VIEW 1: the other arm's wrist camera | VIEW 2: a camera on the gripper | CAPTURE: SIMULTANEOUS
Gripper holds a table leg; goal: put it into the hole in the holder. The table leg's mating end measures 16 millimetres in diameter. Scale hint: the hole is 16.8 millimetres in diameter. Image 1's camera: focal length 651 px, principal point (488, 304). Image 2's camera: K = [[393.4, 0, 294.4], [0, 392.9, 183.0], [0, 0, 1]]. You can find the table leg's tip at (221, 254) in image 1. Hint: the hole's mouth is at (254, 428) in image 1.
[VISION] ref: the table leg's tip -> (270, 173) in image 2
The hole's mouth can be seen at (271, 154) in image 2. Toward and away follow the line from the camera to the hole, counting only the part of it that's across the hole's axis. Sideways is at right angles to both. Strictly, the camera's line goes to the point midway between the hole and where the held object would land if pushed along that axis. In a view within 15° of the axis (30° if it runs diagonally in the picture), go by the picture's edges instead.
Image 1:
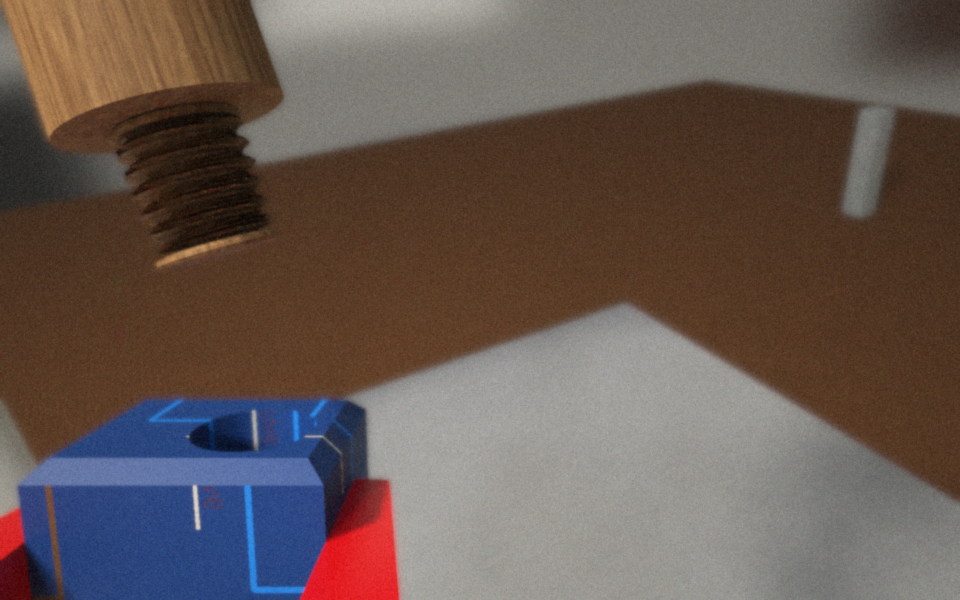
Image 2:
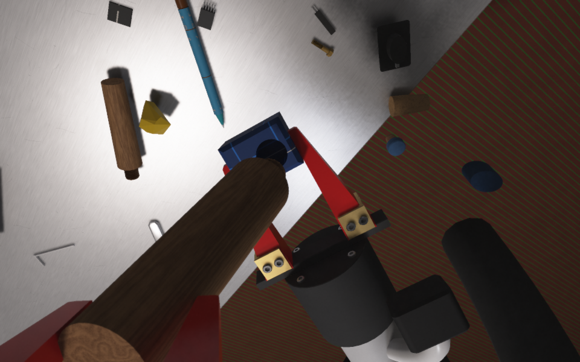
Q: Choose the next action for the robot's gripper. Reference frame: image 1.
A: Swing the table leg's rear end 15 degrees right and 7 degrees closer to the camera, pivoting on its tip. Shift the table leg 2.7 mm right and 2.9 mm farther from the camera. Then push it straight in.
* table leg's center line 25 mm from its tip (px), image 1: (153, 59)
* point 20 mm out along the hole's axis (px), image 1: (245, 287)
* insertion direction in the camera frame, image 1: [0.00, 0.99, 0.16]
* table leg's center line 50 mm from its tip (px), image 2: (228, 221)
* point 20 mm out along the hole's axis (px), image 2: (269, 163)
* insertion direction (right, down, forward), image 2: [-0.01, -0.27, 0.96]
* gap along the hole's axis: 24.9 mm
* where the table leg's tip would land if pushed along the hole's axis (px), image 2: (272, 162)
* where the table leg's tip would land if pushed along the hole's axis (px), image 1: (234, 438)
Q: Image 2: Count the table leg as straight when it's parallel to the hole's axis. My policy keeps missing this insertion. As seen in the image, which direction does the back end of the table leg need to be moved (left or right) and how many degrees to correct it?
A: Right, 15 degrees
